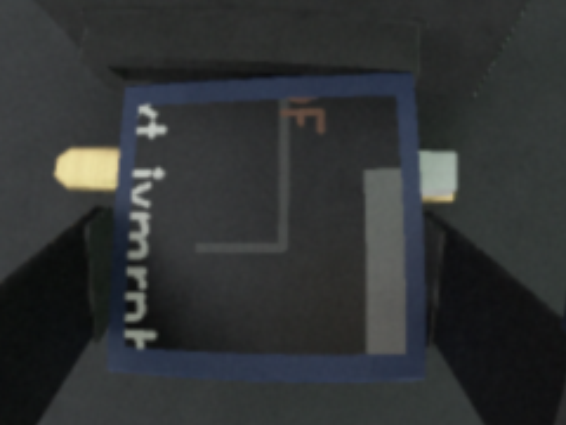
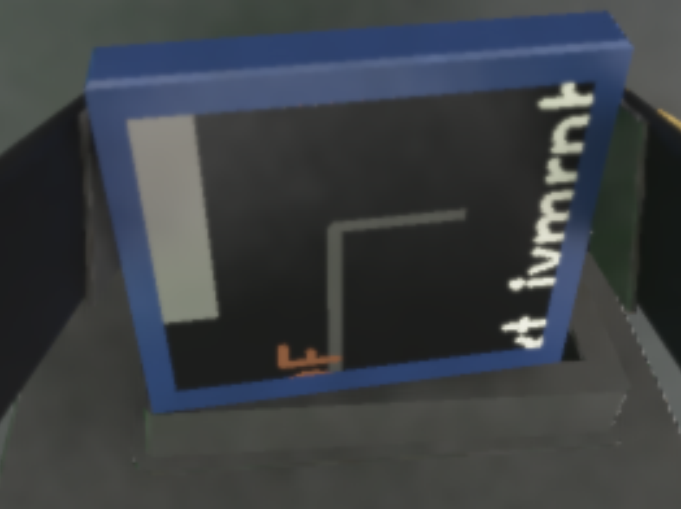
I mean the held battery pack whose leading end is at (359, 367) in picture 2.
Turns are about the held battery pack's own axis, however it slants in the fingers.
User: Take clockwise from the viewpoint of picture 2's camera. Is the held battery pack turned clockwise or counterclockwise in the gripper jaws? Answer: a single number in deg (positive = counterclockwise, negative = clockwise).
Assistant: 8.8

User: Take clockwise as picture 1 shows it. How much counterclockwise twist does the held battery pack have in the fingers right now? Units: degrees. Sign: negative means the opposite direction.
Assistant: 8.8

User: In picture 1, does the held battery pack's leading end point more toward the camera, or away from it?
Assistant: away
